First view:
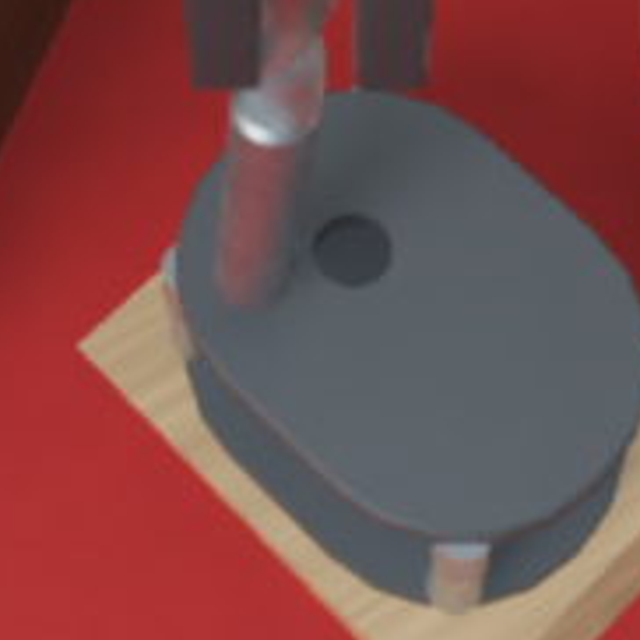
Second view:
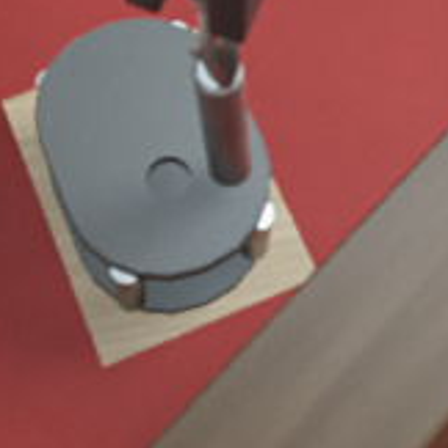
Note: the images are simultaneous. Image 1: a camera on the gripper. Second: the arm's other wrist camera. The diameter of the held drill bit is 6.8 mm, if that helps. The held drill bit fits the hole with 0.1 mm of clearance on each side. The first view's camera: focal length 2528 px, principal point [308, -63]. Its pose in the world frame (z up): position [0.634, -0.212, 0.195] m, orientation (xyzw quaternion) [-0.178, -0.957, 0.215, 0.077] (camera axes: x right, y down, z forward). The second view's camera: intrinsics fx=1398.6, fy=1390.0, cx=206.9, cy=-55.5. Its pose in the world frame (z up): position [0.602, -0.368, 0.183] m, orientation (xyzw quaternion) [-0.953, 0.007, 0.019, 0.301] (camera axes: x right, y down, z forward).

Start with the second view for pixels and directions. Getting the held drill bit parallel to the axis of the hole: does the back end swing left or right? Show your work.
Leading end at [230, 168]
30 mm back along its center line: [219, 84]
If it were straight, that would be at [233, 89]
The difference has a component of 13.6 px left
At about 7.37 px/mm, that's 13.6 / 7.37 = 1.8 mm
Its back end leans asin(1.8 / 30) = 3° that way, so its leading end points right
=> Right
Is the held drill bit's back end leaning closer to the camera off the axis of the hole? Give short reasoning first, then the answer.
Leading end at [230, 168]
30 mm back along its center line: [219, 84]
If it were straight, that would be at [233, 89]
The difference has a component of 6.0 px farther from the camera
At about 6.73 px/mm, that's 6.0 / 6.73 = 0.9 mm
Its back end leans asin(0.9 / 30) = 2° that way, so its leading end points closer to the camera
=> No
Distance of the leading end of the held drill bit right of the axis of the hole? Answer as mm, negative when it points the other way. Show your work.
Leading end at [230, 168], hole at [169, 177]
Gap along the axis ≈ 3.2 mm
Pushed straight in, it lands at [230, 175]
Its miss has a component of 61.1 px right
Scale that way ≈ 6.41 px/mm
Offset = 61.1 / 6.41 = 9.5 mm
=> 9.5
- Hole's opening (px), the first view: [353, 250]
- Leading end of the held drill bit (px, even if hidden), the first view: [253, 278]
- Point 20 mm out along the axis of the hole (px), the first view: [356, 152]
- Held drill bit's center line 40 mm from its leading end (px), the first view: [280, 66]
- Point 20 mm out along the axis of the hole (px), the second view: [165, 129]
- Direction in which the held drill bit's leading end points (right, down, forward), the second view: [0.06, 0.52, 0.85]
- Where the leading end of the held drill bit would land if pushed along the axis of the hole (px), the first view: [254, 292]
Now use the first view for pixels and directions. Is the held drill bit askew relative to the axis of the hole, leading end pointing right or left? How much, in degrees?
Left, 4°
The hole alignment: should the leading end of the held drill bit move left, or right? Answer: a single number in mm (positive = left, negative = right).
-8.7
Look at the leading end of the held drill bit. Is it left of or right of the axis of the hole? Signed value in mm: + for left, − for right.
8.7
